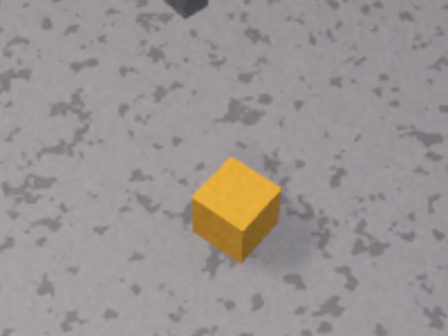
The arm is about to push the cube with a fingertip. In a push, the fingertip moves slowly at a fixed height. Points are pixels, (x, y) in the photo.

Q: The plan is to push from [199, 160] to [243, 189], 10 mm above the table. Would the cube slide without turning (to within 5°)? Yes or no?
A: No

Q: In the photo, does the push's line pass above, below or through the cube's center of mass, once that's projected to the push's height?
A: Above it

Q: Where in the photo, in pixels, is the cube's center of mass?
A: [236, 210]

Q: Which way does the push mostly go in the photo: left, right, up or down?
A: right
